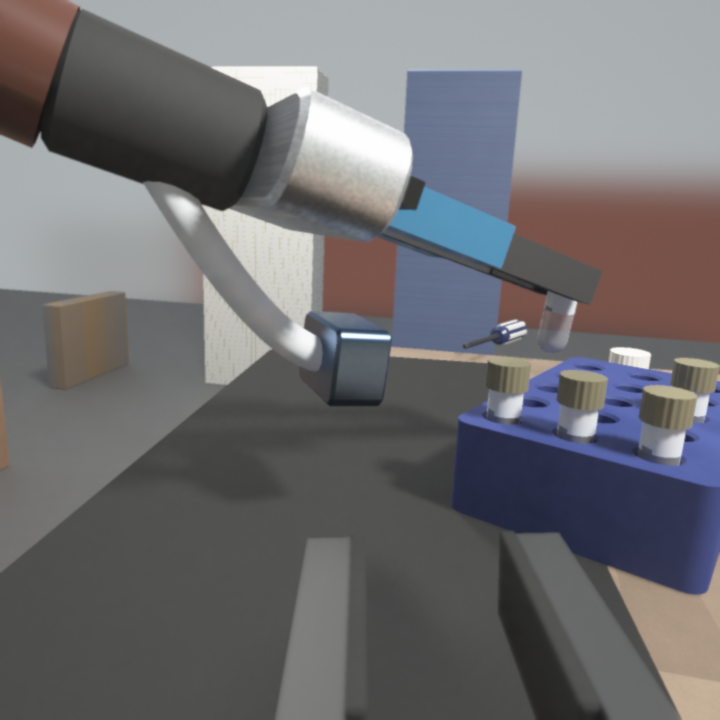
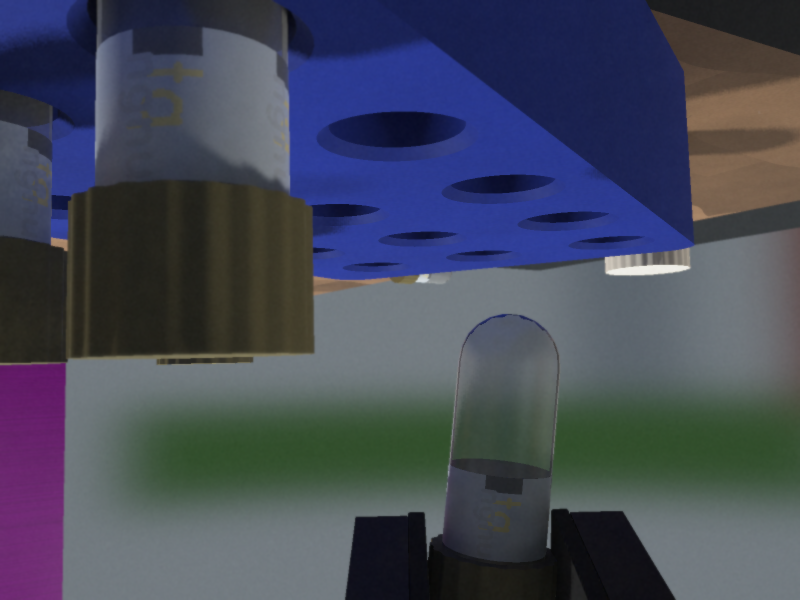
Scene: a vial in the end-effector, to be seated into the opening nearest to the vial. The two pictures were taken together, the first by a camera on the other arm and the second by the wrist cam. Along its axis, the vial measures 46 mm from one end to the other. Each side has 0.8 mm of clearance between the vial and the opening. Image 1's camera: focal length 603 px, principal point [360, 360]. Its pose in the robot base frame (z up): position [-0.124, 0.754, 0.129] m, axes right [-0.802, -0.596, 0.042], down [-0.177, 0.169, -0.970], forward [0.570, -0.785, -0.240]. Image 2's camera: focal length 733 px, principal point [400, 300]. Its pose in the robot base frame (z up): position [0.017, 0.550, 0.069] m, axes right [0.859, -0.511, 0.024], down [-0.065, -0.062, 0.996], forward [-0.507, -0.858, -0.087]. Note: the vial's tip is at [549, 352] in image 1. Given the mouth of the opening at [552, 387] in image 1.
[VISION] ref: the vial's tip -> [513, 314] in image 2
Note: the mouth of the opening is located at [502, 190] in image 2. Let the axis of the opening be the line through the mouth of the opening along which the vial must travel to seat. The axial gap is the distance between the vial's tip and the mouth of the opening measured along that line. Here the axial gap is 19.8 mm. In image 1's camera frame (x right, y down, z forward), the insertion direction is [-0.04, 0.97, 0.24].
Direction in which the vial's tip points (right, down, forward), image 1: [-0.12, 0.94, 0.33]
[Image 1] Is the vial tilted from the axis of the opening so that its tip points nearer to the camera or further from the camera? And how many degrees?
Further, 4°
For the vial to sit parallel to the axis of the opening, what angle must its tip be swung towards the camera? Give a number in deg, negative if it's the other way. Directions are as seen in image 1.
4
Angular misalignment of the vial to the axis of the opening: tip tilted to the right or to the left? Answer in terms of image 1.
Left
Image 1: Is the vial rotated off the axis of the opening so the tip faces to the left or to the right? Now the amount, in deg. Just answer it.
Left, 6°
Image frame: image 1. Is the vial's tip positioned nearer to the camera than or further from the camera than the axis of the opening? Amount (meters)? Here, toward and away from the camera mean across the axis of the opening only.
Nearer, 0.0034 m
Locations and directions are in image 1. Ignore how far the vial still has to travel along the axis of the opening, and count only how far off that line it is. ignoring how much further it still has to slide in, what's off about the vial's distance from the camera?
it's too close
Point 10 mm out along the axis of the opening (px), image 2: [505, 253]
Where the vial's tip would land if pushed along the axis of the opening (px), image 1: [544, 388]
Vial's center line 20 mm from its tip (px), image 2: [501, 451]
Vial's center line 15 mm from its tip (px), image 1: [555, 324]
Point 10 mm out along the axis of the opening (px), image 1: [555, 369]
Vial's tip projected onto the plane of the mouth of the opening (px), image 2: [508, 182]
